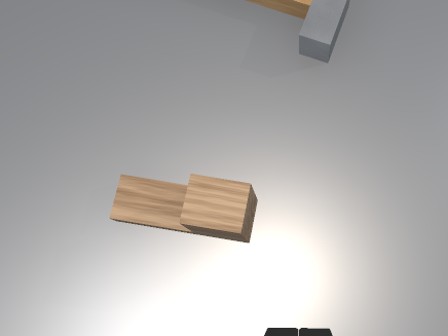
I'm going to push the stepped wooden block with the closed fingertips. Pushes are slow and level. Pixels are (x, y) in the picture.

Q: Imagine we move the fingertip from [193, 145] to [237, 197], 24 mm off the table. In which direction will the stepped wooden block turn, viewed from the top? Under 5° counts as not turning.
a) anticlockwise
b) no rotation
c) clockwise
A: c
